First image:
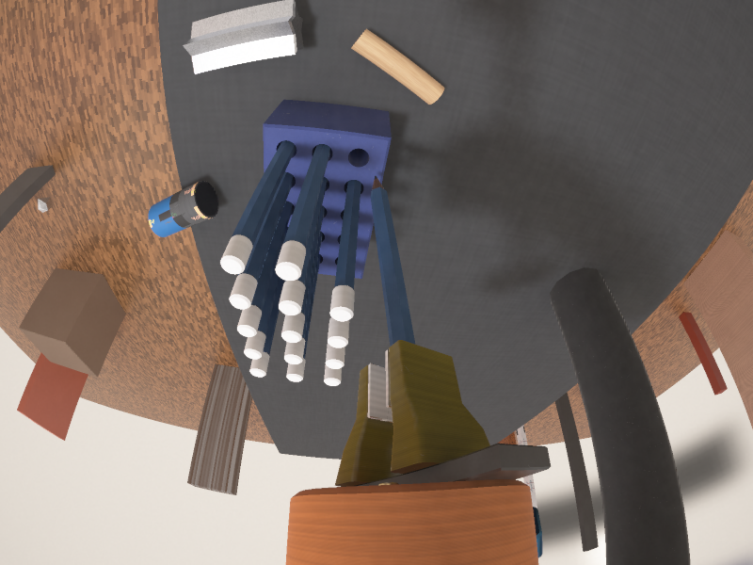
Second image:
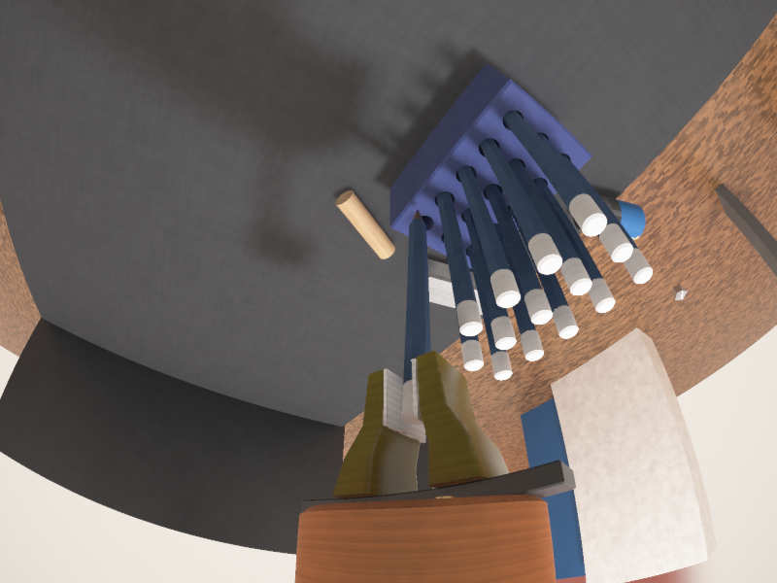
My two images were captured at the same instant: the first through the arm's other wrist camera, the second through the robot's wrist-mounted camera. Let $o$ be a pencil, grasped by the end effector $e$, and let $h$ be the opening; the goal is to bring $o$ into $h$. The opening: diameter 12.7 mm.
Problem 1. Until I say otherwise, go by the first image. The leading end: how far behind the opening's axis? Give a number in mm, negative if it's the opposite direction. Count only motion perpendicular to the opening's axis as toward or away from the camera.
+9.7
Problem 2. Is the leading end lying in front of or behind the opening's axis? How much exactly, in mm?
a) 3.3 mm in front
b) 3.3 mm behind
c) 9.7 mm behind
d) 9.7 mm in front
c
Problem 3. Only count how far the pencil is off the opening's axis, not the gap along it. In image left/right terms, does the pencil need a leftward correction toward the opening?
Yes
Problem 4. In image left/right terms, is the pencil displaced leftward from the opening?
No
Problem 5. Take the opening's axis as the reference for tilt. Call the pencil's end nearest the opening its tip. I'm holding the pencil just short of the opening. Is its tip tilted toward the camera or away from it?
Toward the camera.
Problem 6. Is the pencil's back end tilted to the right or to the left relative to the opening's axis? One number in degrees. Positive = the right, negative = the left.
+6
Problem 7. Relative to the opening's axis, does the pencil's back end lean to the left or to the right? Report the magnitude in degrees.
Right, 6 degrees
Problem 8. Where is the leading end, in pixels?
(375, 176)
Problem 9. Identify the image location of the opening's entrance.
(358, 157)
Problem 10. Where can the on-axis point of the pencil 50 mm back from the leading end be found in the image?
(384, 231)
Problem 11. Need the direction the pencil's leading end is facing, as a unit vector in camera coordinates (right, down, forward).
[-0.09, -0.78, 0.62]
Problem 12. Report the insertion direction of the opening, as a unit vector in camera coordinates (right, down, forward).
[0.00, -0.73, 0.68]
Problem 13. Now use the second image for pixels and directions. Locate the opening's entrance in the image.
(424, 223)
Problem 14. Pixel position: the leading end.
(417, 210)
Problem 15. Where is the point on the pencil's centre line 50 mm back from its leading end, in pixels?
(417, 257)
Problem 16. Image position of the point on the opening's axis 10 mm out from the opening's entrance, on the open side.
(425, 232)
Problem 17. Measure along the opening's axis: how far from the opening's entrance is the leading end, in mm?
4.6 mm
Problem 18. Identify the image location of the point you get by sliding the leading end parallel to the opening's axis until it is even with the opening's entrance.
(417, 206)
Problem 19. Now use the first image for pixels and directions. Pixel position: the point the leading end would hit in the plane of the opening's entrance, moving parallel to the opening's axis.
(375, 172)
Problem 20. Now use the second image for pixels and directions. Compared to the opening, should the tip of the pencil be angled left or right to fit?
Left.
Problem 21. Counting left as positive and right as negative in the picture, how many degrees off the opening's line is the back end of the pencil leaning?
3°
